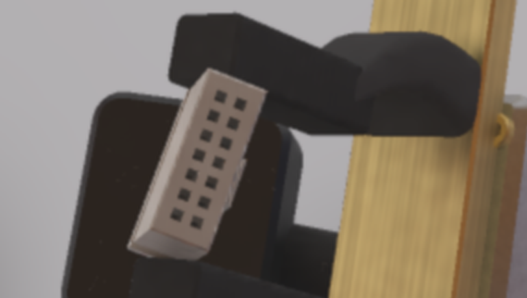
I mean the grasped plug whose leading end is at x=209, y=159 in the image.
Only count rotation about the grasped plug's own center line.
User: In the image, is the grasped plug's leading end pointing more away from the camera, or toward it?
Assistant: toward
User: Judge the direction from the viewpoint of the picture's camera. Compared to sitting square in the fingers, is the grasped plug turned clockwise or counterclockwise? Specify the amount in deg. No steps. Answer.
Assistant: clockwise, 10.8°
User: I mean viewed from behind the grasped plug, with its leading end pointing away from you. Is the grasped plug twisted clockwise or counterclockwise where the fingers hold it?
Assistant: counterclockwise
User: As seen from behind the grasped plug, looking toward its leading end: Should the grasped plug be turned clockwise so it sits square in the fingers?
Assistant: yes
